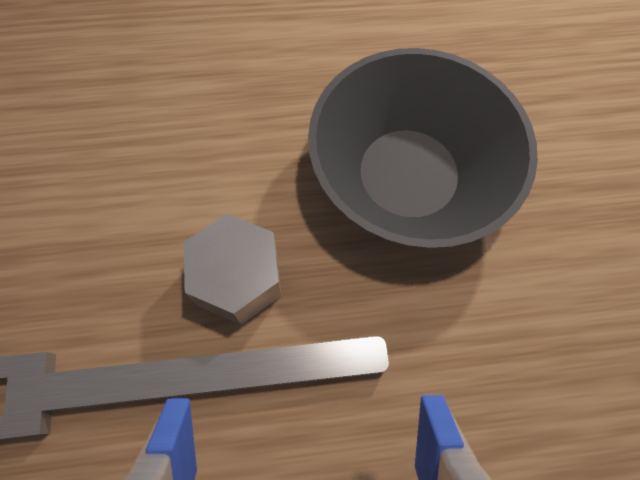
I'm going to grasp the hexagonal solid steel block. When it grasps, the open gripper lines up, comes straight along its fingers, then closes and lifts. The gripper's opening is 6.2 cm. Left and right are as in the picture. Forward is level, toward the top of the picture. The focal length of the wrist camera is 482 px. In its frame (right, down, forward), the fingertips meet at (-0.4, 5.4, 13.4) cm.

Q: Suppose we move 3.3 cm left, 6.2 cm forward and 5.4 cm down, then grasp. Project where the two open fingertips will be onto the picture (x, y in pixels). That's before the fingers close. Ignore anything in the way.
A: (158, 274) and (304, 273)

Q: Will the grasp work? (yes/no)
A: yes

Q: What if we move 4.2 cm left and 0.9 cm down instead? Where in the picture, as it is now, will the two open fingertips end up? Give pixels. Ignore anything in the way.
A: (56, 434) and (269, 431)

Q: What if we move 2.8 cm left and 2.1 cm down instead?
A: (117, 433) and (314, 430)

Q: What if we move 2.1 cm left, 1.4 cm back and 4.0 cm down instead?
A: (152, 476) and (333, 472)

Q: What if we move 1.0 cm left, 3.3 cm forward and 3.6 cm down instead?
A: (196, 335) and (363, 333)

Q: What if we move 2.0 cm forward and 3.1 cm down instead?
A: (218, 372) and (394, 370)
